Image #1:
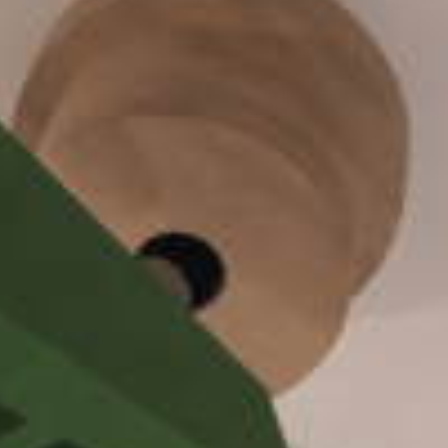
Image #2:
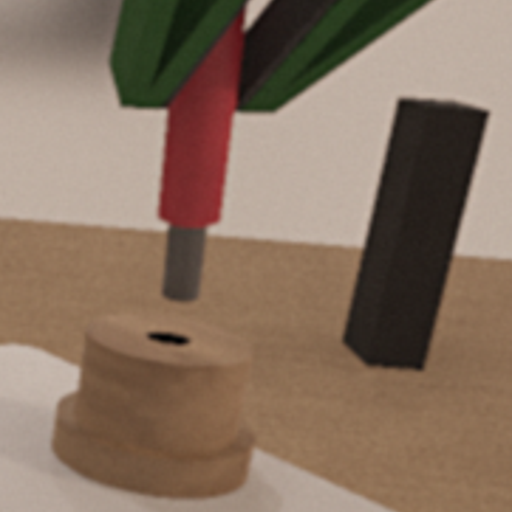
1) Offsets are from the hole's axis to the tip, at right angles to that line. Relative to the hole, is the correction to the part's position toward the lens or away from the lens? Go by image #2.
Away from the lens

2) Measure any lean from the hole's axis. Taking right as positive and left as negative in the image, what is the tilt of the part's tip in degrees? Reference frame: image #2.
3°

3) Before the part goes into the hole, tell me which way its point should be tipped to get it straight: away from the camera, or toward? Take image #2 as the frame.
Toward

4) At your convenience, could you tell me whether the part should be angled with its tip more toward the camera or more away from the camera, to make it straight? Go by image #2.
Toward
